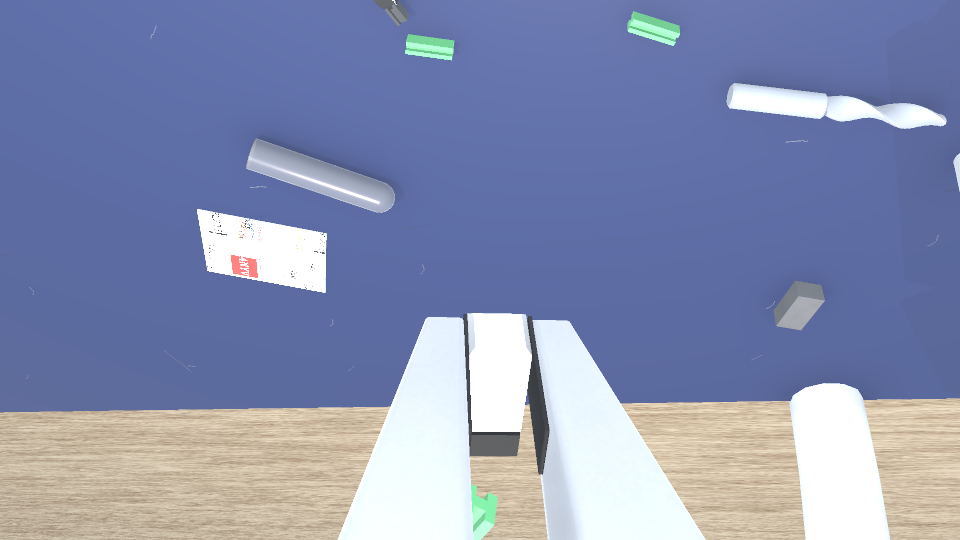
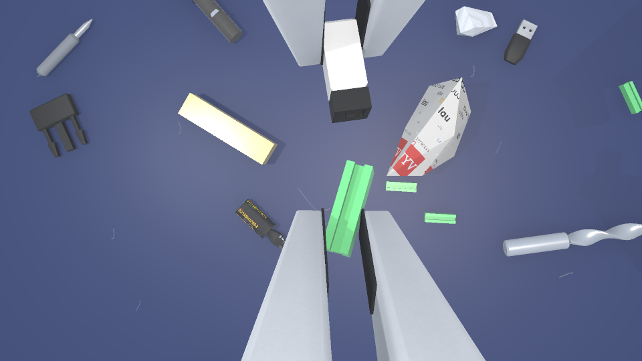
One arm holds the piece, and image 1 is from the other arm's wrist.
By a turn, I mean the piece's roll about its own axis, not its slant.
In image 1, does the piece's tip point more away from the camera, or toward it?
Toward
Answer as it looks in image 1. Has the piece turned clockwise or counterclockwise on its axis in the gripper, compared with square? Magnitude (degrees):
Clockwise, 11.5 degrees
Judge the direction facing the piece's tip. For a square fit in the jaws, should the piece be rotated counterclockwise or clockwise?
Counterclockwise
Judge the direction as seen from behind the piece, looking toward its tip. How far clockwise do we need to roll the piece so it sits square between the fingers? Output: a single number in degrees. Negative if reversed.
11.5
